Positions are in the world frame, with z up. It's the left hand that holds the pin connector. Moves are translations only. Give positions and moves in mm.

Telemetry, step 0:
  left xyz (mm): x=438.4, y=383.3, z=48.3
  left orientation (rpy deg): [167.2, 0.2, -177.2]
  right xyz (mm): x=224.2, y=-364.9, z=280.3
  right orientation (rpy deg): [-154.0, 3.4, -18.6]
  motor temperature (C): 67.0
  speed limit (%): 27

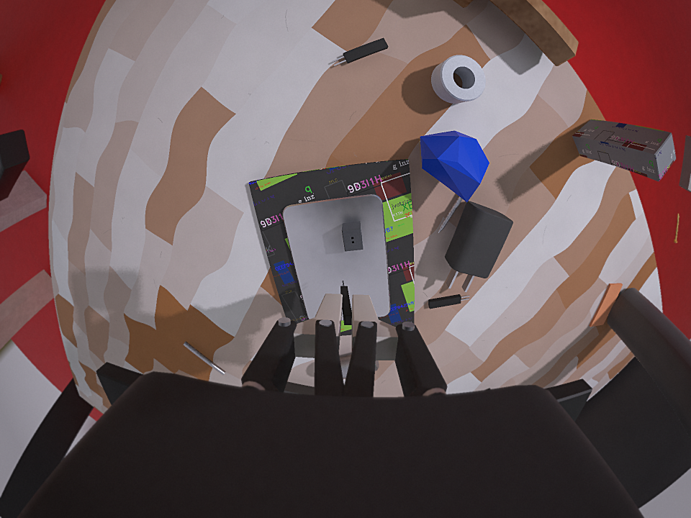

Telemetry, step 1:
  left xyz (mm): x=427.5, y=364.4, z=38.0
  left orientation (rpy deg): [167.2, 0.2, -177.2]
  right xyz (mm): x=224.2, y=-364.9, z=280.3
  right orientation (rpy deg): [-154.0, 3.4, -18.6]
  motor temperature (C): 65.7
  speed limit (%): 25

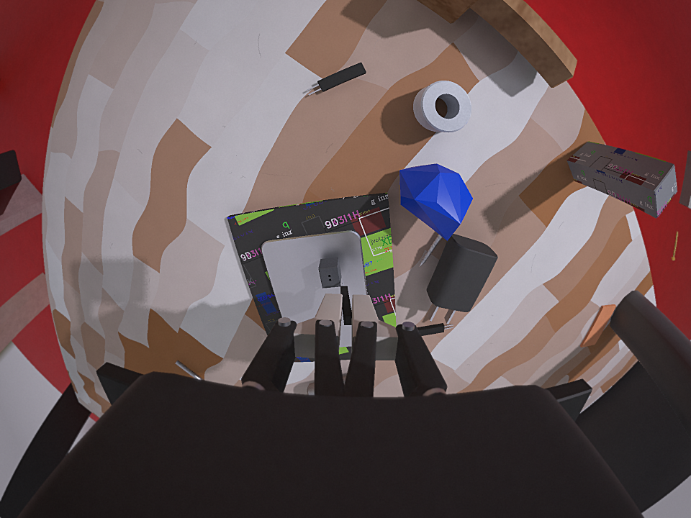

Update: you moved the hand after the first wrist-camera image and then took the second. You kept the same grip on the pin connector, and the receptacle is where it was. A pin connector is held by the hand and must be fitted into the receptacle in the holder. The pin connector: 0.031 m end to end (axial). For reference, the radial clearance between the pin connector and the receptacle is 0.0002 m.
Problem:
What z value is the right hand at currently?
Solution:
280.3
